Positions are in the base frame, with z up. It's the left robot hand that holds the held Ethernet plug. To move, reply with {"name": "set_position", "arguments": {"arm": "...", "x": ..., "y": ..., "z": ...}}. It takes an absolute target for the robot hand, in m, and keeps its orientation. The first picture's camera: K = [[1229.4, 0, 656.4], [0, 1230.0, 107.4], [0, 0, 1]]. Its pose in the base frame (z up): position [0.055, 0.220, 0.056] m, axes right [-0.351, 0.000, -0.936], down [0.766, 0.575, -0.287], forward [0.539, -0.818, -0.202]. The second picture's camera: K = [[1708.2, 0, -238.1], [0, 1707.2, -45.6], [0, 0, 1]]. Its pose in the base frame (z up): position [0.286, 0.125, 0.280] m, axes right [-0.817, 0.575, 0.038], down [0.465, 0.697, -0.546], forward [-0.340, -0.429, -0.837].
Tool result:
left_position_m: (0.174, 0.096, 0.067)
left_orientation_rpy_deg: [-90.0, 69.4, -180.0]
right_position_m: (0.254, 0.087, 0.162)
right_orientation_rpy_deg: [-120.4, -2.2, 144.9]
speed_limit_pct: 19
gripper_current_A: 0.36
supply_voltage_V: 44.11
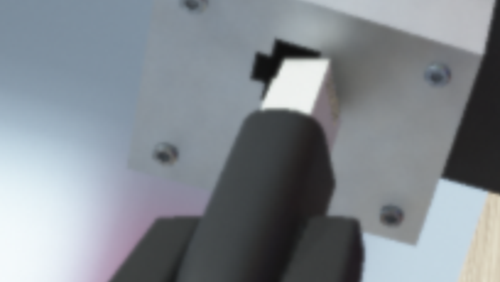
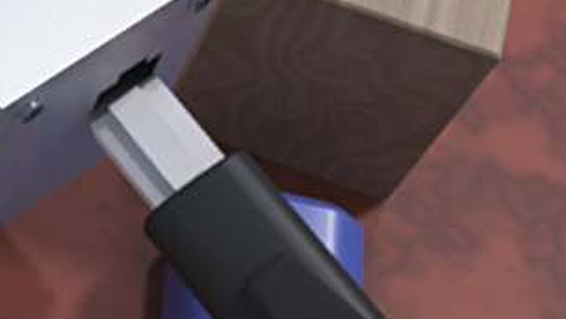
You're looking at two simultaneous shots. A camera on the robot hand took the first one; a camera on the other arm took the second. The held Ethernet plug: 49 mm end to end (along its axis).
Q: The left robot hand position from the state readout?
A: (0.174, 0.096, 0.067)
